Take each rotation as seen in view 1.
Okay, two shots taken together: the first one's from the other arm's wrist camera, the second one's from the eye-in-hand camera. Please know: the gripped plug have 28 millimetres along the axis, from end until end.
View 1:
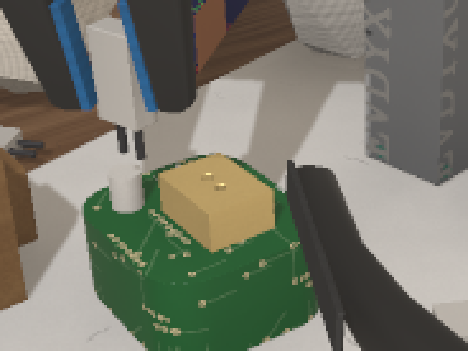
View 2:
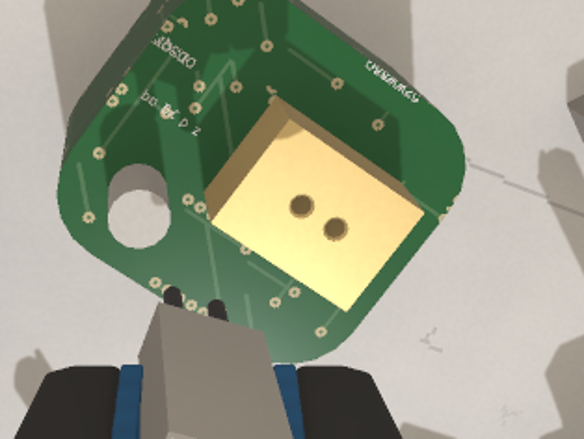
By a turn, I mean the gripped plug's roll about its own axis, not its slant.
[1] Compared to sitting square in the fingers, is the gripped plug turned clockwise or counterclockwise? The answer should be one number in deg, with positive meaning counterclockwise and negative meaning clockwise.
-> -20
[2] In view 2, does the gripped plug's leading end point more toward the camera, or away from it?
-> Away
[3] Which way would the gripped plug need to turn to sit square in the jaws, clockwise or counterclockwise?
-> Counterclockwise
